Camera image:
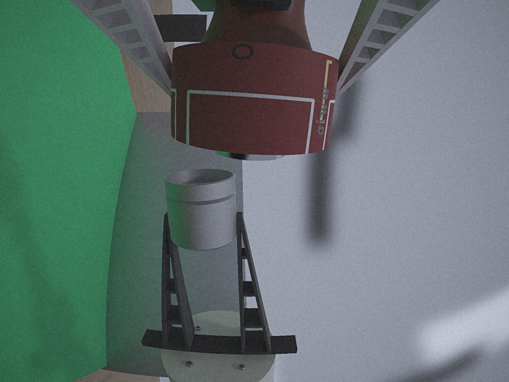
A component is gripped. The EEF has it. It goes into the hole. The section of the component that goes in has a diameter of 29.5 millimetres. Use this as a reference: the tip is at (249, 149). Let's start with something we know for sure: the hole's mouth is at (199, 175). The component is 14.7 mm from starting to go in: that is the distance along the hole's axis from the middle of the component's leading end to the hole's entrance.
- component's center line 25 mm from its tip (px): (254, 83)
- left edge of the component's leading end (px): (212, 148)
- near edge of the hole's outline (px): (196, 183)
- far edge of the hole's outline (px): (201, 168)
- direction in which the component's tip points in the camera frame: [-0.07, 0.91, 0.41]
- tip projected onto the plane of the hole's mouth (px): (249, 186)
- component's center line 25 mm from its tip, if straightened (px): (248, 83)
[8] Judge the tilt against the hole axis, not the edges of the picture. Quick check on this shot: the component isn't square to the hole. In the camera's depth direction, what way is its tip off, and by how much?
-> Away from the camera, 8°
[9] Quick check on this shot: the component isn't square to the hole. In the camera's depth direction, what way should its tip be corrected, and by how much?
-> Toward the camera, 8°
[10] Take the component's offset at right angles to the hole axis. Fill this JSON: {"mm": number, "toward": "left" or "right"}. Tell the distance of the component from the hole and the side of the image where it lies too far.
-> {"mm": 21.3, "toward": "right"}
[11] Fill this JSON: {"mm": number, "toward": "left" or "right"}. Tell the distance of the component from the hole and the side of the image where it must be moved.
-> {"mm": 21.3, "toward": "left"}
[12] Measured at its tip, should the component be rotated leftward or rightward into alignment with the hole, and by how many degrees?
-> Rightward, 4°
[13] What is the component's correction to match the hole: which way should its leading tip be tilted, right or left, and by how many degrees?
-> Right, 4 degrees
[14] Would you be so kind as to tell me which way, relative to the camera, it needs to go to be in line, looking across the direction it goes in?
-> Away from the camera
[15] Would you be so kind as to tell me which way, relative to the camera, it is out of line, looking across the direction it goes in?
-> Toward the camera
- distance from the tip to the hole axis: 32.4 mm
